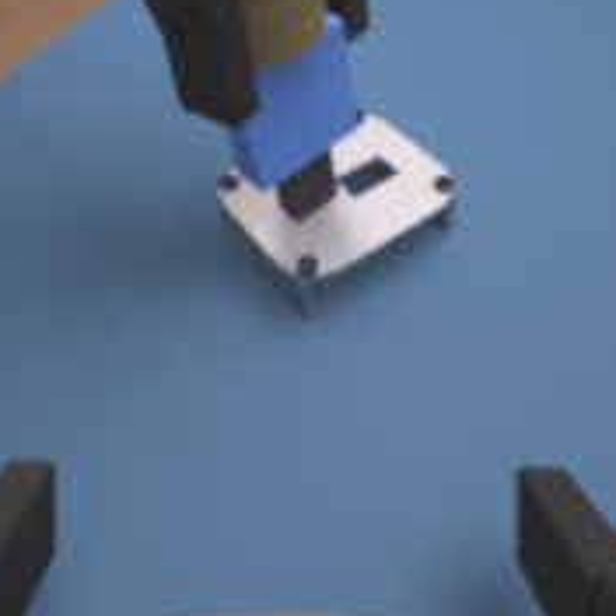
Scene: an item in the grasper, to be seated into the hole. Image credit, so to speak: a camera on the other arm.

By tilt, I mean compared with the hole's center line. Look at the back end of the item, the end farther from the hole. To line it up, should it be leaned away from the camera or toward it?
Toward it

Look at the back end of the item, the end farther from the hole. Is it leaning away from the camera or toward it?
Away

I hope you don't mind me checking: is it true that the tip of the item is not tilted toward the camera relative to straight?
No

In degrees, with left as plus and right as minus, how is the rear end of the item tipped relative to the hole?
+6°

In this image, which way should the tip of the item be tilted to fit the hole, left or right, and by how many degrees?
Left, 6 degrees

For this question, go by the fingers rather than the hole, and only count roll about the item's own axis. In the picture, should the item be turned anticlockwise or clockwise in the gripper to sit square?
anticlockwise

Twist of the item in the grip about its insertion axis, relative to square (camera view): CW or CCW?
CW

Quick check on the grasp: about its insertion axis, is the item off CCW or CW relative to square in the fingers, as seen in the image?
CW

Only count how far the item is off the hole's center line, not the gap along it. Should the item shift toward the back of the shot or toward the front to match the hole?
Toward the back

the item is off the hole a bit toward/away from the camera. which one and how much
toward, 11.6 mm

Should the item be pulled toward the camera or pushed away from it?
pushed

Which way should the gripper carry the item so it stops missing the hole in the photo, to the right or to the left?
It should carry it to the right.

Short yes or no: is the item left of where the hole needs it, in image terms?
Yes

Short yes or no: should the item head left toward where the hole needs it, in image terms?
No
